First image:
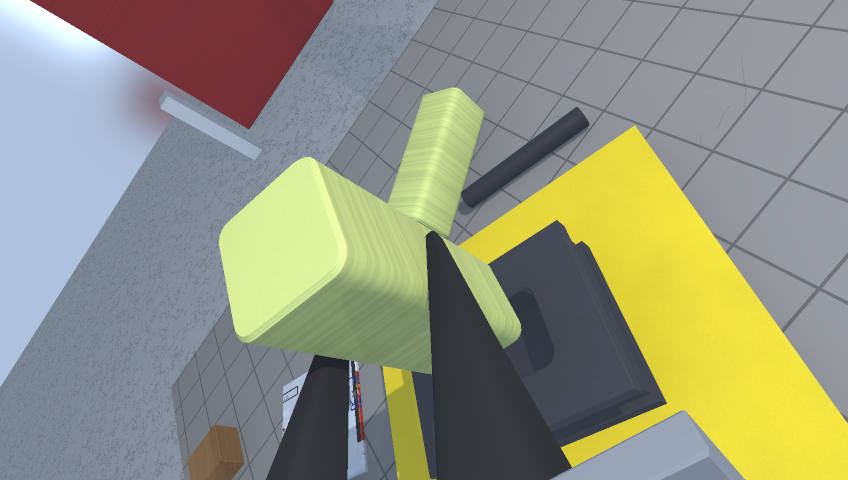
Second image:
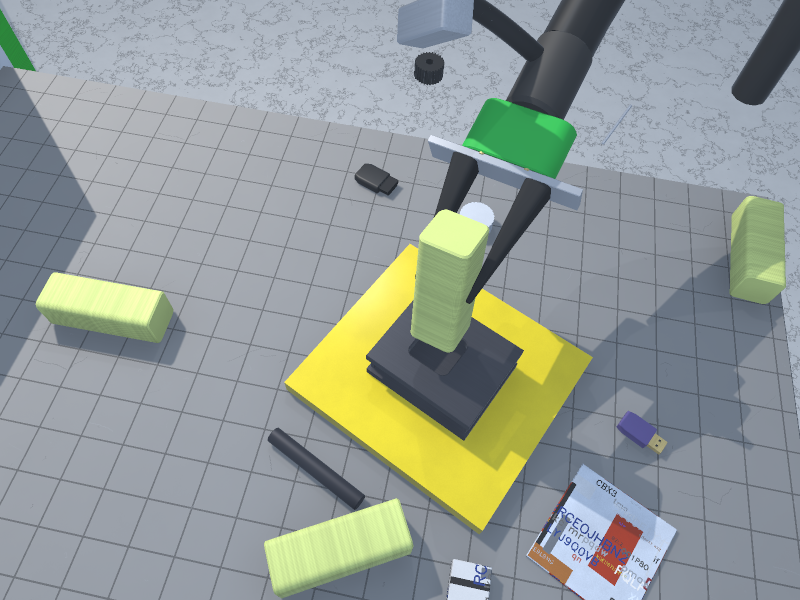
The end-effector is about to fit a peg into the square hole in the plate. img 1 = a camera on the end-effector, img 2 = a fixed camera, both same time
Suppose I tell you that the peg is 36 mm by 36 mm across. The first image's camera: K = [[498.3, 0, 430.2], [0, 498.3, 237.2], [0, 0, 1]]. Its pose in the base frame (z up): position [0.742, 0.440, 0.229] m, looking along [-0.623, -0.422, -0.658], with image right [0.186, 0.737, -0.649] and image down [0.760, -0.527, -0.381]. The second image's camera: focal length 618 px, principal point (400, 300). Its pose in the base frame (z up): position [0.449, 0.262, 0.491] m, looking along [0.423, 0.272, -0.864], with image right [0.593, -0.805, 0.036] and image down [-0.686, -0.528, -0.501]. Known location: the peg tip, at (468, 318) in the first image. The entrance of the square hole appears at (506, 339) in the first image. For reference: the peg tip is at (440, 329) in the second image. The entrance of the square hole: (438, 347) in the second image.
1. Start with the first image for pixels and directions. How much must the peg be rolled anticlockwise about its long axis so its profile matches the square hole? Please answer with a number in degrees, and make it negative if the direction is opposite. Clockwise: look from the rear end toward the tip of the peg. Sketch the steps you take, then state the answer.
Across its tip, its midline runs from (435, 341) to (503, 295)
Matched to the square hole, that would run from (433, 337) to (504, 299)
So it's rolled about 6° anticlockwise
Answer: -6
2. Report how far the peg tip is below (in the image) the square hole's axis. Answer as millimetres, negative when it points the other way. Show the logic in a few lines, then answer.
Tip at (468, 318), square hole at (506, 339)
Gap along the axis ≈ 30.0 mm
Pushed straight in, it lands at (510, 337)
Its miss has a component of 2.8 px toward the top of the picture
Scale that way ≈ 2.33 px/mm
Offset = 2.8 / 2.33 = 1.2 mm
Answer: -1.2
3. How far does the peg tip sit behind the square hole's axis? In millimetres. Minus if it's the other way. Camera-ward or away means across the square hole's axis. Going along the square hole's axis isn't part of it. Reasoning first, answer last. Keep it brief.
The first image: tip at (468, 318), square hole at (506, 339)
The second image: tip at (440, 329), square hole at (438, 347)
Let g be the gap along the axis, d the offset away from the first image's camera, and s the offset downward in the first image
s ≈ -1.2 mm
In the first image it looks 16.6 mm out along the axis: 0.59 g + 0.81 d = 16.6
In the second image it looks 14.0 mm out along the axis: 0.44 g - 0.85 d + 0.3 s = 14.0
Solving: g = 30.0 mm, d = -1.4 mm
Answer: -1.4
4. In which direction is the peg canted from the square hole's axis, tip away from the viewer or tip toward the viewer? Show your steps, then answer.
Tip at (468, 318)
50 mm back along its center line: (393, 290)
If it were straight, that would be at (376, 276)
The difference has a component of 19.0 px toward the viewer
At about 1.97 px/mm, that's 19.0 / 1.97 = 9.6 mm
Its rear end leans asin(9.6 / 50) = 11° that way, so its tip points away from the viewer
Answer: Away
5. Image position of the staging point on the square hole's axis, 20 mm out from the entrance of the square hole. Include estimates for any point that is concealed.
(479, 327)
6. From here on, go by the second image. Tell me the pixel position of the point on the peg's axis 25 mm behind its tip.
(443, 307)
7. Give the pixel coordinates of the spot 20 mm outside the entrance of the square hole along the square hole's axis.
(440, 336)
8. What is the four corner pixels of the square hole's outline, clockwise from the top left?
(432, 319), (470, 343), (444, 377), (406, 351)
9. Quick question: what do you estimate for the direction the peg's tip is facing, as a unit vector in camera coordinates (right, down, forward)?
[-0.04, 0.66, 0.75]
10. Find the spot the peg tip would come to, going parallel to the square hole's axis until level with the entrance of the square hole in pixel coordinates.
(436, 346)
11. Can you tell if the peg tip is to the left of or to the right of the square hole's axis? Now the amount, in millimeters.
1.5 mm left
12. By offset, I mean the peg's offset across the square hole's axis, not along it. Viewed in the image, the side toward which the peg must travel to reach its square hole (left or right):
Right
